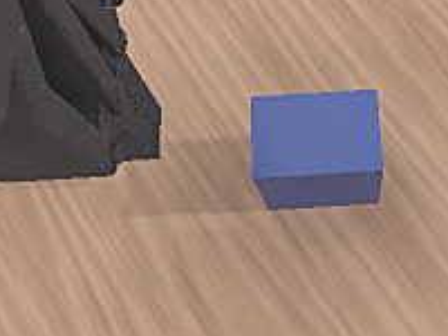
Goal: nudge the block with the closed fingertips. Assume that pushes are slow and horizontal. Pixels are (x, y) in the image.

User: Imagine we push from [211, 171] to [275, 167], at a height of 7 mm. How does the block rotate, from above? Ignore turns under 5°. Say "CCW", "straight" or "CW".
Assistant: straight
